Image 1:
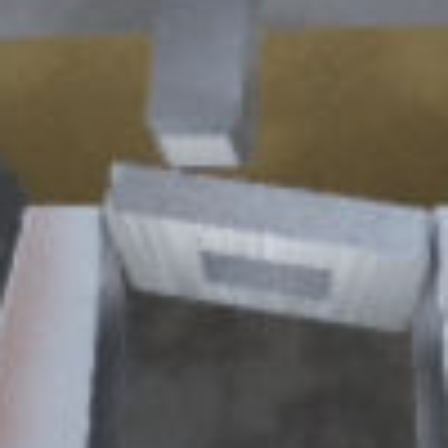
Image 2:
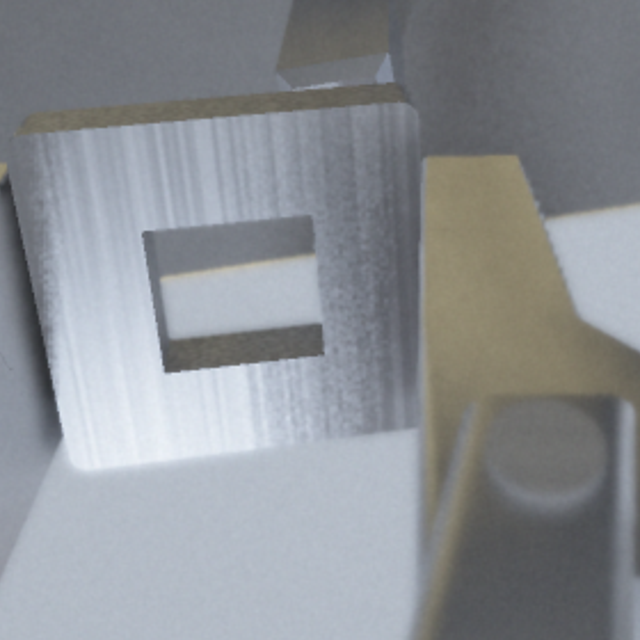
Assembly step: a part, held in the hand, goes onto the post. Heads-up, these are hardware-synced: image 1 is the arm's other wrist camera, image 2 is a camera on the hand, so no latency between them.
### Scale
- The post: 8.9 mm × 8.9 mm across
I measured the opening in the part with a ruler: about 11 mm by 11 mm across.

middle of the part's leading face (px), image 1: [273, 229]
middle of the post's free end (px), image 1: [199, 151]
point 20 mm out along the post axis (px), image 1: [183, 358]
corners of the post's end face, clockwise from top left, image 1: [159, 137], [227, 136], [238, 165], [173, 166]
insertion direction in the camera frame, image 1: [0.05, -0.86, 0.50]
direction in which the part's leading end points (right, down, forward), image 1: [0.16, -0.90, 0.40]
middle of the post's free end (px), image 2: [342, 119]
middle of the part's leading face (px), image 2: [238, 264]
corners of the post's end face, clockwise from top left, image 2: [292, 89], [375, 75], [390, 148], [310, 161]
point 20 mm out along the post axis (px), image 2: [329, 273]
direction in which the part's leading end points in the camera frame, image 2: [-0.14, -0.35, 0.93]
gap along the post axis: 10.1 mm
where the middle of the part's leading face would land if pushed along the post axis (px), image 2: [255, 190]
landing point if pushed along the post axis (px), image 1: [278, 125]
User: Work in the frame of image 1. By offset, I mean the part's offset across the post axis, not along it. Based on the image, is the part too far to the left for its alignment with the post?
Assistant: No
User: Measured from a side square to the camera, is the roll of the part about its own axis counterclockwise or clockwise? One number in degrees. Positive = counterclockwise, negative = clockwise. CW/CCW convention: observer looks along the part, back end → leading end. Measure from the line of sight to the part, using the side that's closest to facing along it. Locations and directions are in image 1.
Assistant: 3
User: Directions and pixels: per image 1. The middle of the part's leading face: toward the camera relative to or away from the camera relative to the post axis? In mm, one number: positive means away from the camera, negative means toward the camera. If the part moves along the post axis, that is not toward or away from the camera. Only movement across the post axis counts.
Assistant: -6.5
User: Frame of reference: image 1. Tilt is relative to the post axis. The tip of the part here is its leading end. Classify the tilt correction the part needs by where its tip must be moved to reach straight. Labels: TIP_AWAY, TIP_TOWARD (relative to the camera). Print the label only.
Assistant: TIP_AWAY
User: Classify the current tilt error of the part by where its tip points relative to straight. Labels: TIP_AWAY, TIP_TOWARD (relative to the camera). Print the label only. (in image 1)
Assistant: TIP_TOWARD
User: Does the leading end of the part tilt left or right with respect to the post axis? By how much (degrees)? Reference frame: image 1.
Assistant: 7 deg right
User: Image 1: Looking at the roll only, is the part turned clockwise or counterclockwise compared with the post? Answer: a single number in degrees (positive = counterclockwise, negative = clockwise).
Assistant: -8
